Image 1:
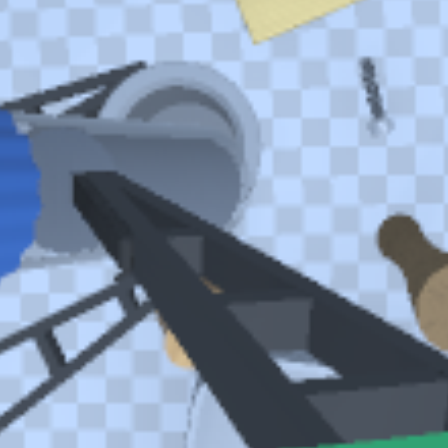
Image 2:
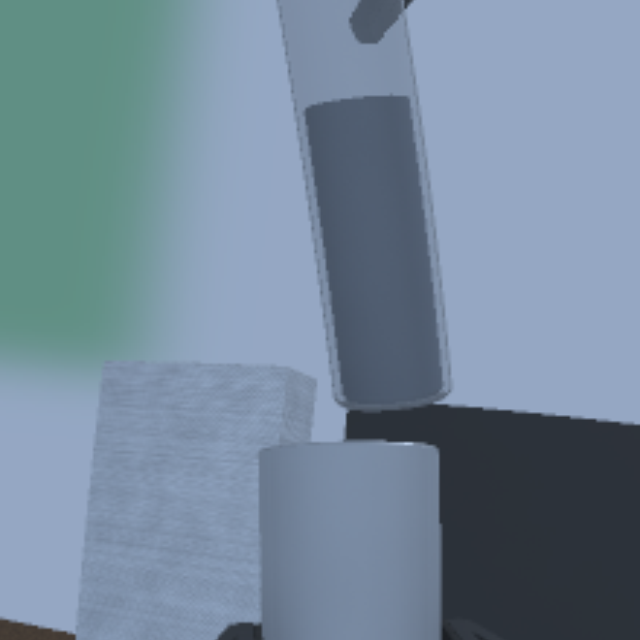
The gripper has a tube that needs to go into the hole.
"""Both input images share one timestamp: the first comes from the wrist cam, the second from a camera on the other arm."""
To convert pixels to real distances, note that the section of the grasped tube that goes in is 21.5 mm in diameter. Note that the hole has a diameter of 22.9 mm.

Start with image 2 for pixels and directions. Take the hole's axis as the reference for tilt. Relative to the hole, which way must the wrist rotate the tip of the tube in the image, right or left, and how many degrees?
Left, 5 degrees

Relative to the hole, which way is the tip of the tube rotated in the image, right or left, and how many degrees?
Right, 5 degrees

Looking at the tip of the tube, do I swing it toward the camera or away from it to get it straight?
Toward

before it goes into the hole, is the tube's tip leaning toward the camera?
no

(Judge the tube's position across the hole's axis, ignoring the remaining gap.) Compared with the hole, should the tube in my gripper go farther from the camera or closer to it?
It should go closer to the camera.

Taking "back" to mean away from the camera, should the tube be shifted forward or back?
forward

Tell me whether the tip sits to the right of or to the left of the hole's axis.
right

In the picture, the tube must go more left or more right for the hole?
More left
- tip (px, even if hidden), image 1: [197, 185]
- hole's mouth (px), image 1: [177, 146]
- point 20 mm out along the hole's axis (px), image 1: [170, 140]
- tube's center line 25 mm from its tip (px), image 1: [141, 187]
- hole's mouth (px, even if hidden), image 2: [348, 449]
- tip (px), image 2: [393, 399]
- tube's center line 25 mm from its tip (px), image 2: [377, 261]
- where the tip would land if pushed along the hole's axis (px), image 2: [395, 449]
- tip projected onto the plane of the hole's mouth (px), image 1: [199, 185]

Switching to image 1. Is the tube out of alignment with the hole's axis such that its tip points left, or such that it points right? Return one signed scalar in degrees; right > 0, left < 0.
19
